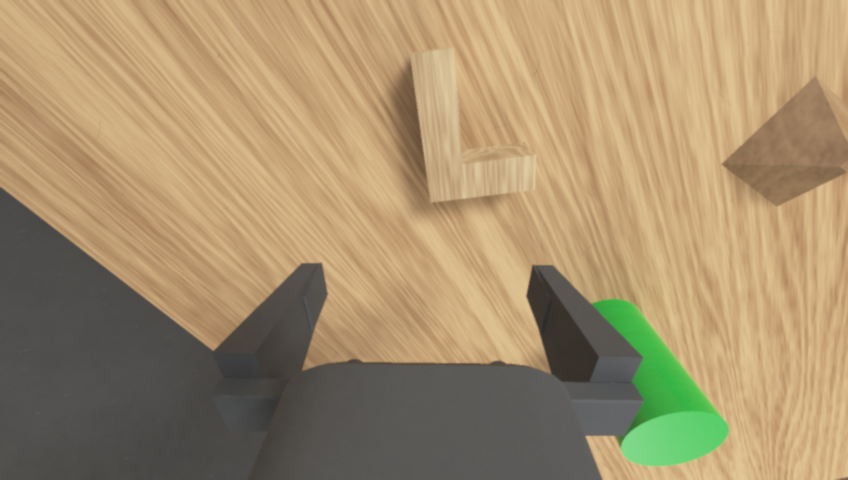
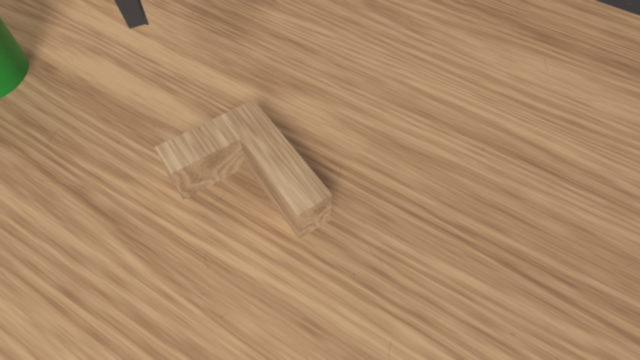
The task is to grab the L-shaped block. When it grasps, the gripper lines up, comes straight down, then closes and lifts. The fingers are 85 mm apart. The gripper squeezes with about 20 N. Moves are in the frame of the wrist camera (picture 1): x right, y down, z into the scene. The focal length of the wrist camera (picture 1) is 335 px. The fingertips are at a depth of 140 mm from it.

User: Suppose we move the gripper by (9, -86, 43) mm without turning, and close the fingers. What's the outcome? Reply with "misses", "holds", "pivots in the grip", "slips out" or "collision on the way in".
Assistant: holds

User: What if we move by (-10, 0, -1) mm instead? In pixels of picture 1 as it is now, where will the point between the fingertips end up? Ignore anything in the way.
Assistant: (401, 279)

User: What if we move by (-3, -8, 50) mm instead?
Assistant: (420, 254)

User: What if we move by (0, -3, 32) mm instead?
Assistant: (426, 266)

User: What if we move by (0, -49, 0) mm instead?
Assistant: (426, 162)

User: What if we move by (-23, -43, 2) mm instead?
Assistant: (371, 178)

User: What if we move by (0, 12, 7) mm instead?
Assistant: (427, 304)

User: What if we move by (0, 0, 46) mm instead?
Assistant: (426, 269)
